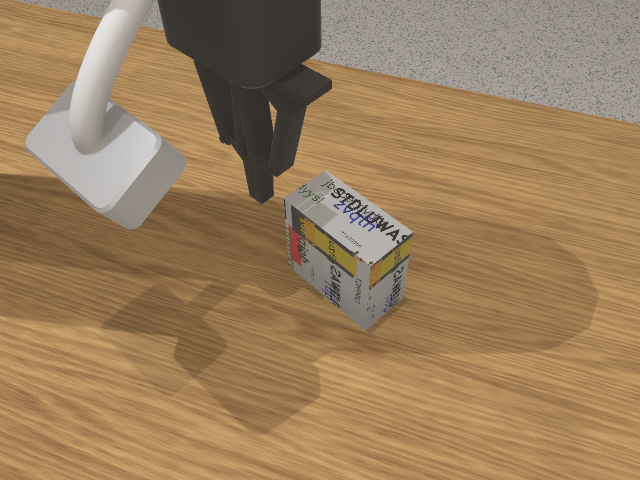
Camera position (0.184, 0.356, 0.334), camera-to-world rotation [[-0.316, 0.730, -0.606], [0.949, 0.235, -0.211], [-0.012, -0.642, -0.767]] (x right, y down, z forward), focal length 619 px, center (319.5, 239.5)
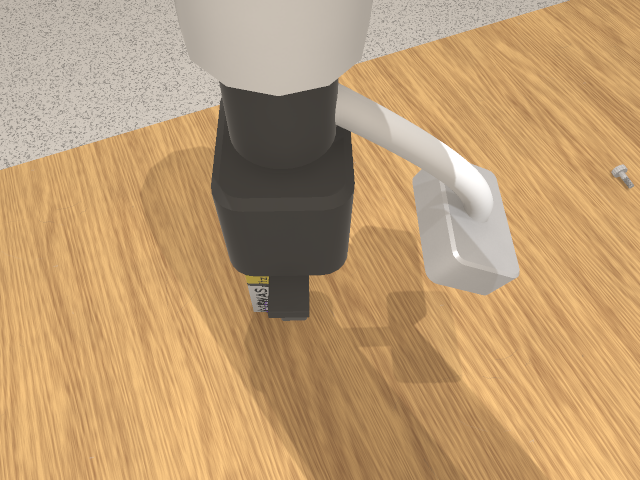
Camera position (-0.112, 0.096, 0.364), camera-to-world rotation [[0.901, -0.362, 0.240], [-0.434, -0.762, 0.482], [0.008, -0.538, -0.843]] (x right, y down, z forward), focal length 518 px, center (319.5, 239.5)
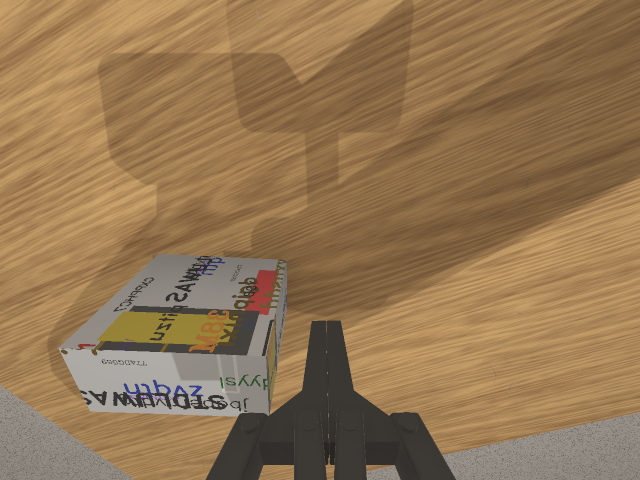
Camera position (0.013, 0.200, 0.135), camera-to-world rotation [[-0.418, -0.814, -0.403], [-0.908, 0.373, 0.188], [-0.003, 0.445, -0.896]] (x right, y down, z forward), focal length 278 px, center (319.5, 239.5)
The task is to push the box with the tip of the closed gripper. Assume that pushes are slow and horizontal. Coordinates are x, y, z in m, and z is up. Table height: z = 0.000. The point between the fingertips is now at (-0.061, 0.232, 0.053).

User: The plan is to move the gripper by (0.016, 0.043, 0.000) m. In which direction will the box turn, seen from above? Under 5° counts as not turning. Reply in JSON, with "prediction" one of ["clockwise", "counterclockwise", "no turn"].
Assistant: {"prediction": "counterclockwise"}
